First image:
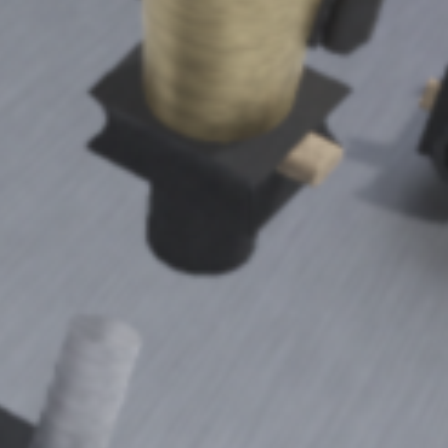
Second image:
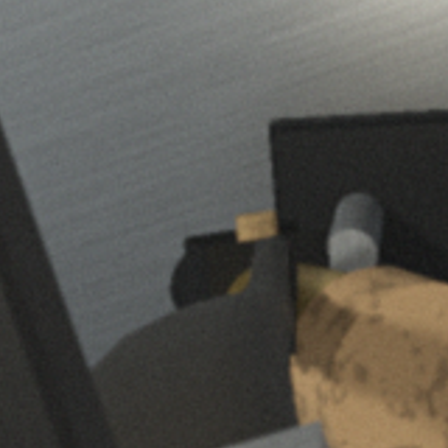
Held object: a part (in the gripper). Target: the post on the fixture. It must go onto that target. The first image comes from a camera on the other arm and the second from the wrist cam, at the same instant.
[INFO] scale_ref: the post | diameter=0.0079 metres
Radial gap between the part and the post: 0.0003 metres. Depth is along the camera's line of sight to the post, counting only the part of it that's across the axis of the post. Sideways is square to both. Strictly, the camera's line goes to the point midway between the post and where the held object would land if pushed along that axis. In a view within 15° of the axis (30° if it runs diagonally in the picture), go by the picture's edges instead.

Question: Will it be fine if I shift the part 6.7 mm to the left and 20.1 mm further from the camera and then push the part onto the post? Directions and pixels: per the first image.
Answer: No. That move goes the wrong way. Swing the part's rear end 7° to the right and 29° further from the camera, pivoting on its leading end. Move the part 6.7 mm to the left and 20.1 mm nearer to the camera. Then guide it straight on.
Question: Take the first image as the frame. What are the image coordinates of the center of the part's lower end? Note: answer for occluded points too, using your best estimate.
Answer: [200, 238]
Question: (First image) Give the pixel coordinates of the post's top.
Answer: [104, 331]
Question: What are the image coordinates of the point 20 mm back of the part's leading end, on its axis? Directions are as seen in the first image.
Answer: [213, 129]
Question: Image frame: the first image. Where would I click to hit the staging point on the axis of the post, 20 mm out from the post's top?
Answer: [153, 177]
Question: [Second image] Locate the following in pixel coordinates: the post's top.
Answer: [350, 254]
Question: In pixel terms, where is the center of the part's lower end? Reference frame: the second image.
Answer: [208, 284]
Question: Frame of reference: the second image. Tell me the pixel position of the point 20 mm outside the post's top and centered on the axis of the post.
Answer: [341, 294]
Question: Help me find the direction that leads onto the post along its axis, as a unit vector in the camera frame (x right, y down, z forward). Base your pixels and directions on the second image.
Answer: [0.10, -0.18, 0.98]
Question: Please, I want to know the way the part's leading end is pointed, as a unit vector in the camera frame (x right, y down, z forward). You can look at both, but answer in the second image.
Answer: [-0.38, -0.05, 0.92]
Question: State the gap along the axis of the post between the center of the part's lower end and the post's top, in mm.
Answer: 5.9 mm
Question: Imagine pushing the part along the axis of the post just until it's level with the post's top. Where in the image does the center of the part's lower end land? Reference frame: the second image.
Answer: [214, 273]
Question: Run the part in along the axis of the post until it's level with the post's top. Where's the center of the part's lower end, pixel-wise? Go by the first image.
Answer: [186, 280]
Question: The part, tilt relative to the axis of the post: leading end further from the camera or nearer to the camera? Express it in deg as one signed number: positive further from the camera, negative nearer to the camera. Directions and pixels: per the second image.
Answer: 18
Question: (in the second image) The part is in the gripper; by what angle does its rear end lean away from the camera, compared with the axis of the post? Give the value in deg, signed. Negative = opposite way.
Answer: -18
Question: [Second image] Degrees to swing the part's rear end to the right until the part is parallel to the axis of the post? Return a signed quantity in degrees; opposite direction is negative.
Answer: -24
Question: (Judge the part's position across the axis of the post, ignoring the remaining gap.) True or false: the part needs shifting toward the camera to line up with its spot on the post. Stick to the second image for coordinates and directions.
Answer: True
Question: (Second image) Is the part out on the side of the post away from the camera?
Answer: Yes
